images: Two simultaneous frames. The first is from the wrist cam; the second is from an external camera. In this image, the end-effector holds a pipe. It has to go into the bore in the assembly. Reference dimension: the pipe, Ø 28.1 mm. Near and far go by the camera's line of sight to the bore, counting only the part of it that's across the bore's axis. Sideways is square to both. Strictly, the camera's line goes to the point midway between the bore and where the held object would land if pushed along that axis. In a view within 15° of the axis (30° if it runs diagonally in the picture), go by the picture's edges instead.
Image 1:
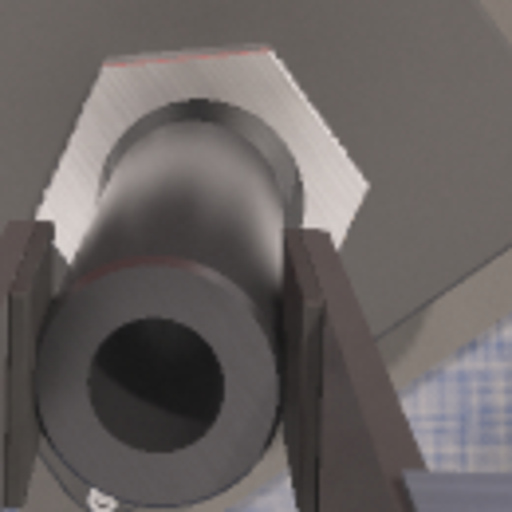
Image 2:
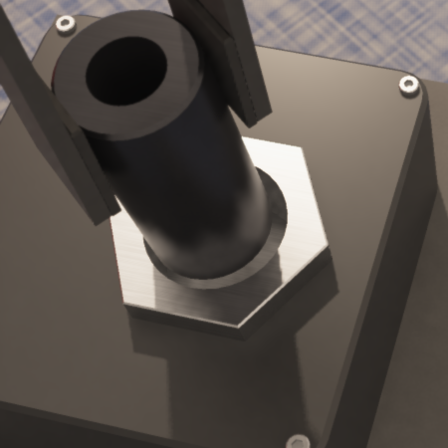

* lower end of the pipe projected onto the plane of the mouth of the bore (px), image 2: x=212, y=225
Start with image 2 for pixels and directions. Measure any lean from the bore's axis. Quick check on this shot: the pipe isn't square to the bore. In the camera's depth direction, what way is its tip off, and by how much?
Away from the camera, 2°
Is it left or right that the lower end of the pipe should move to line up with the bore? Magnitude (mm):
right, 1 mm
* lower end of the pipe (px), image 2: x=211, y=222
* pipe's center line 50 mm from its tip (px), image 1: x=168, y=328
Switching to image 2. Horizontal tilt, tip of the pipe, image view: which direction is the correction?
Left
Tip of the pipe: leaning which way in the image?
Right
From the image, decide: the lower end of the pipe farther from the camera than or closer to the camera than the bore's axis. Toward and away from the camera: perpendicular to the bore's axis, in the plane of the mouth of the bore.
closer
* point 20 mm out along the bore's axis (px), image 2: x=196, y=179
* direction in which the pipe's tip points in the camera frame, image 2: [0.05, 0.50, 0.86]
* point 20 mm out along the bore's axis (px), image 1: x=198, y=240
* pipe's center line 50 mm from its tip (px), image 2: x=150, y=114
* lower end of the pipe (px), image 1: x=194, y=208
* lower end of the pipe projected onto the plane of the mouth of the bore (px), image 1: x=194, y=205
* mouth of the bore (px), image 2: x=215, y=221
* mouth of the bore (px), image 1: x=200, y=202
